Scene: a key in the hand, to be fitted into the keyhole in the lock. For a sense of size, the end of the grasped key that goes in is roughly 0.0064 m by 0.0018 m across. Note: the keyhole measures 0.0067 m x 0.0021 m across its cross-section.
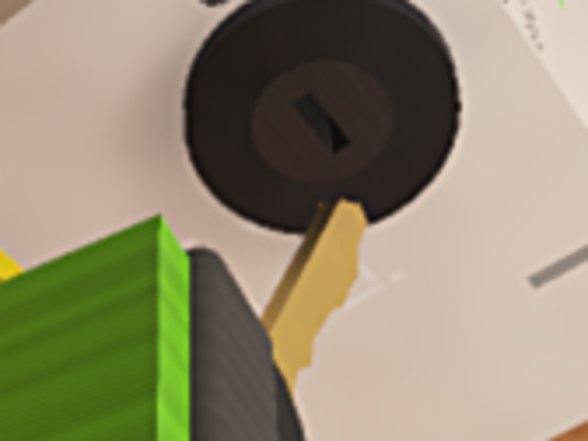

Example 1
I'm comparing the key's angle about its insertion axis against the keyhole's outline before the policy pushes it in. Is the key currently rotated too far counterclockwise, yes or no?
No.
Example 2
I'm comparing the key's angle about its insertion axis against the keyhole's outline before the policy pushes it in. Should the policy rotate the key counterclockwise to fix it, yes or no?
Yes.
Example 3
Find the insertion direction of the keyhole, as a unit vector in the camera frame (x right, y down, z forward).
[0.00, -0.77, 0.64]
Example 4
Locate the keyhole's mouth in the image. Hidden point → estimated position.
(321, 123)
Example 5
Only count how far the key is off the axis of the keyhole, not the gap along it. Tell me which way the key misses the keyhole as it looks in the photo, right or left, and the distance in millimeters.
Right, 2.0 millimeters
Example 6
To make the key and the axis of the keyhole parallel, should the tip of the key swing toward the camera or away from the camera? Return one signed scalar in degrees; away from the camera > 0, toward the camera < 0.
-7.5
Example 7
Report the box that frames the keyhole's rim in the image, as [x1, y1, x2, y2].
[290, 90, 352, 154]
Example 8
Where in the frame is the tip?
(354, 217)
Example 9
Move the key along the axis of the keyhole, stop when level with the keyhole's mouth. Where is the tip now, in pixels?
(346, 151)
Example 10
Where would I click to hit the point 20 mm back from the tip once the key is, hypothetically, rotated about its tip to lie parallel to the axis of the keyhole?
(371, 373)
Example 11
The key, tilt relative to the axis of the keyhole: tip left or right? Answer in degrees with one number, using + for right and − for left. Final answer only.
18.8
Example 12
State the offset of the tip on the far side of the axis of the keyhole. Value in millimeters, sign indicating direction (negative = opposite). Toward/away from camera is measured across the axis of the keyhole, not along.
3.2
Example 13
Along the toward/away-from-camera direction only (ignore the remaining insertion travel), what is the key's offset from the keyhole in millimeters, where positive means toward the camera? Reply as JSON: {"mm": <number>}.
{"mm": -3.2}
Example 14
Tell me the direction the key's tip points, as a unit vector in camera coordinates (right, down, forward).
[0.34, -0.68, 0.65]
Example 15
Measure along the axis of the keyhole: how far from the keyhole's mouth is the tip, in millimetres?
9.6 mm
